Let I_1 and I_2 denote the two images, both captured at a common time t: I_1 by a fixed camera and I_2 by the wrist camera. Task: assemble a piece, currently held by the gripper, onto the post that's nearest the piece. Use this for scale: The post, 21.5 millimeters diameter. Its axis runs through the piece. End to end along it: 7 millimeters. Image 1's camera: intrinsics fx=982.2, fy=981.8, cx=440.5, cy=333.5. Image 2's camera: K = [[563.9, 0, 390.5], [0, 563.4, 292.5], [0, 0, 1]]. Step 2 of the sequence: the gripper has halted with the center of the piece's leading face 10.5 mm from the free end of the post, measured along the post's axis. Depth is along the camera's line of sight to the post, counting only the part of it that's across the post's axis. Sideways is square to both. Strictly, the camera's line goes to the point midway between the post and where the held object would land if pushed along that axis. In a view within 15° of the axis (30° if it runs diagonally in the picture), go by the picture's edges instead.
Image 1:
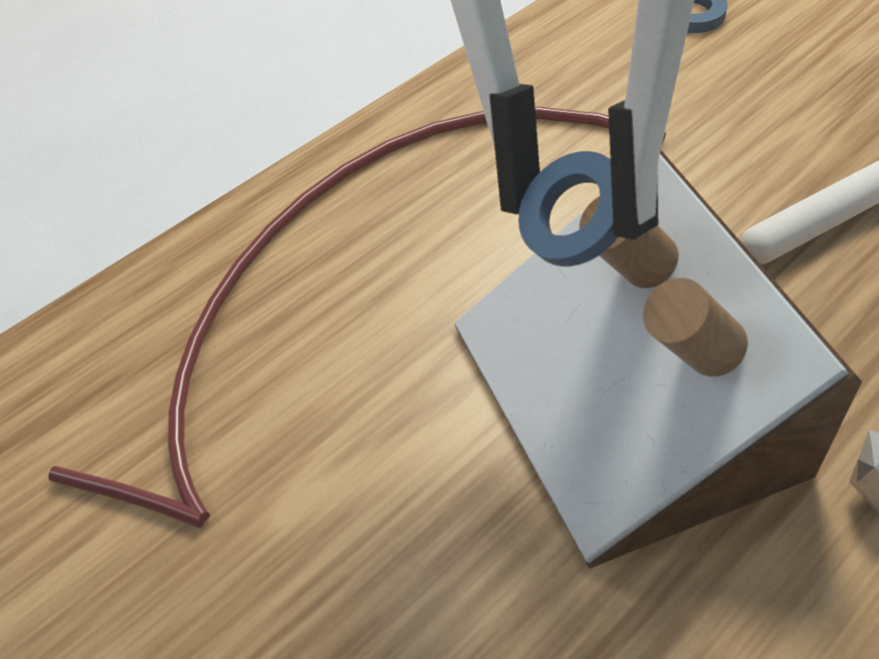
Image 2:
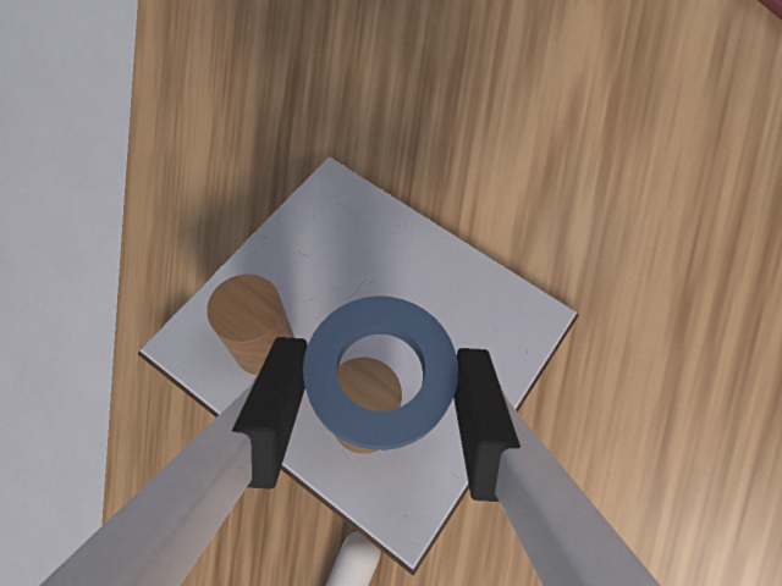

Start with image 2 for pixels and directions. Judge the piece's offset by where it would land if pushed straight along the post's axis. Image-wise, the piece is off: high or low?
High
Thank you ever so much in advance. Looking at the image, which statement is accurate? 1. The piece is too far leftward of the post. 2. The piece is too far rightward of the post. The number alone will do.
2
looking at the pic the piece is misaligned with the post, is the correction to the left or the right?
to the left
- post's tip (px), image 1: (607, 220)
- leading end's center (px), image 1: (579, 213)
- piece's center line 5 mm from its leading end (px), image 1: (571, 206)
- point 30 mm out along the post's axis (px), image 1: (564, 180)
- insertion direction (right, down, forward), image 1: [0.58, 0.33, 0.75]
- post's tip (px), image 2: (363, 394)
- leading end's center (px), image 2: (380, 374)
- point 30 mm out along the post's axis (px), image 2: (361, 361)
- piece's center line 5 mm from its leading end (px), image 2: (381, 368)
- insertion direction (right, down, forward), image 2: [-0.03, 0.41, 0.91]
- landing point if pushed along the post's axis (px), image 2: (379, 384)
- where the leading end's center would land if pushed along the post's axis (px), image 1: (593, 226)
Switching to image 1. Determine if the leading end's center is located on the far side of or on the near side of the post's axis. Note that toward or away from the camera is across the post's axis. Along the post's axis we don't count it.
far side
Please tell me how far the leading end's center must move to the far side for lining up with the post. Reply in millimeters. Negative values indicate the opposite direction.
-3
